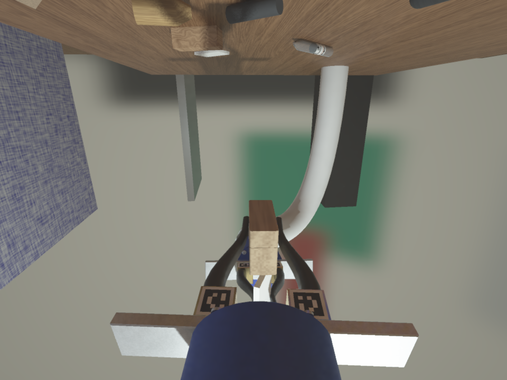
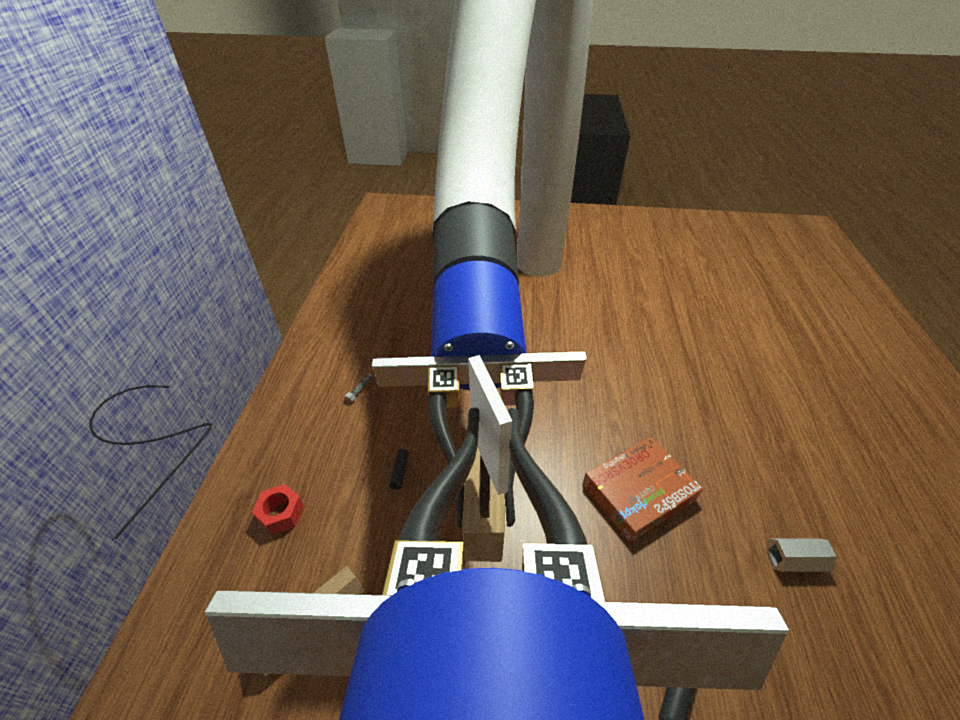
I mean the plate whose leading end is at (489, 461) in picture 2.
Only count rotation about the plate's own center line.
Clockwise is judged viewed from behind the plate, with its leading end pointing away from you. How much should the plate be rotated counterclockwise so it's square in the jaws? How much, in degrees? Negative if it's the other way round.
-22
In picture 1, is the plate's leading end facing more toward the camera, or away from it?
Toward
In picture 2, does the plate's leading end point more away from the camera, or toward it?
Away
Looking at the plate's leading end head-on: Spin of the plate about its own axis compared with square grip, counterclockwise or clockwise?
Clockwise
